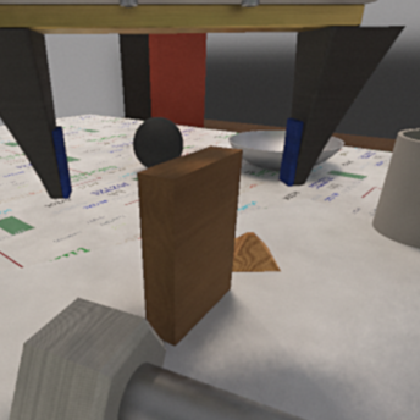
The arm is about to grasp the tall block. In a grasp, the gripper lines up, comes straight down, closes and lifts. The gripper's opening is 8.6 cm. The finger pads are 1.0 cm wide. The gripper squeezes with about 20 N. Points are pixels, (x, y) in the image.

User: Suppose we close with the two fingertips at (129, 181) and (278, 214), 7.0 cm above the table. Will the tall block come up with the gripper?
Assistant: Yes.
